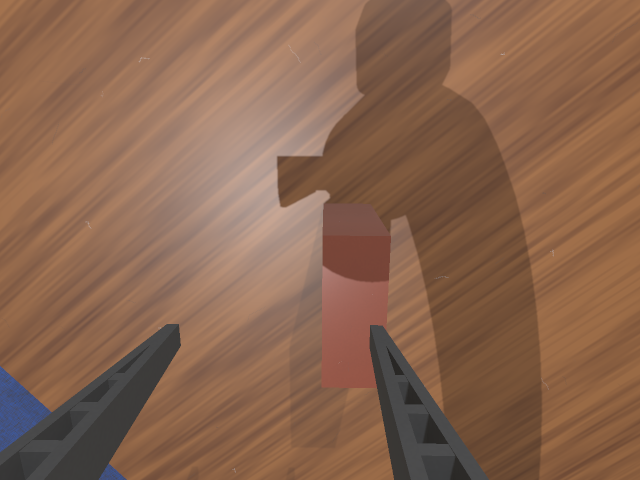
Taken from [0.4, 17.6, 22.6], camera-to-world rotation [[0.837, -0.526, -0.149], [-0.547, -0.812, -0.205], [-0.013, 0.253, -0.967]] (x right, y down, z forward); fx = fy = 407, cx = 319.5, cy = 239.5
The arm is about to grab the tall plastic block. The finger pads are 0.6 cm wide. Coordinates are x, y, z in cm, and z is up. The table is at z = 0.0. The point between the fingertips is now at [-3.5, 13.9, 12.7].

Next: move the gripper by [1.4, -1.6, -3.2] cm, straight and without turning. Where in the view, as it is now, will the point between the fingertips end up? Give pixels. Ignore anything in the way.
[346, 307]

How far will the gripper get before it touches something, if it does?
All the way
